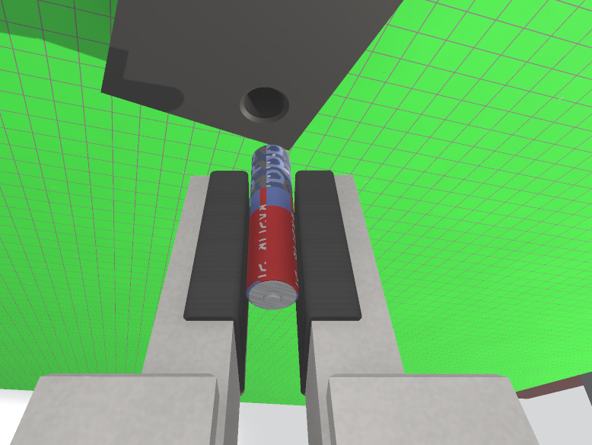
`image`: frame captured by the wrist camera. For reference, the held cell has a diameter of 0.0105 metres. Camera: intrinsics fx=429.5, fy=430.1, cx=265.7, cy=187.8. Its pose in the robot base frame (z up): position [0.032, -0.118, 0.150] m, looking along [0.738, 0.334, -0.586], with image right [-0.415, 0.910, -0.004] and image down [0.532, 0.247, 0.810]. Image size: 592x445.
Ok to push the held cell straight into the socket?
Not yet. Swing the held cell's tail end 13 degrees away from the camera, pivoting on its leading end. Move the held cell 1.9 mm left. Then guide it straight in.
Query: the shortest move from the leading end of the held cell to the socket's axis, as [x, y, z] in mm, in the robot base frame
[1.0, -1.6, 0.0]
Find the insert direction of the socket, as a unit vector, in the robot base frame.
[0.00, 0.00, -1.00]
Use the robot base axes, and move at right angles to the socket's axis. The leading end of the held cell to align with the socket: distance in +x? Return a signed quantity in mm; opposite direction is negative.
+1.0
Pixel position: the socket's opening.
(264, 105)
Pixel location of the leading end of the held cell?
(270, 159)
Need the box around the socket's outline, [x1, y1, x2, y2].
[243, 89, 285, 120]
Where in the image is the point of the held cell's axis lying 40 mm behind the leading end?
(272, 279)
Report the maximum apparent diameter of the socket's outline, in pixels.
42 px
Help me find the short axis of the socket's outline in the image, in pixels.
31 px
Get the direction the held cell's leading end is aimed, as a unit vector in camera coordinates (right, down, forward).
[0.00, -0.66, 0.75]
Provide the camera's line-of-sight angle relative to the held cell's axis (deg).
38 degrees
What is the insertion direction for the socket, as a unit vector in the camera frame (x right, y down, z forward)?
[0.00, -0.81, 0.59]
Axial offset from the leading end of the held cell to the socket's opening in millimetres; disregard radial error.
21.2 mm
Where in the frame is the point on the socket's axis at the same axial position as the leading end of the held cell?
(263, 160)
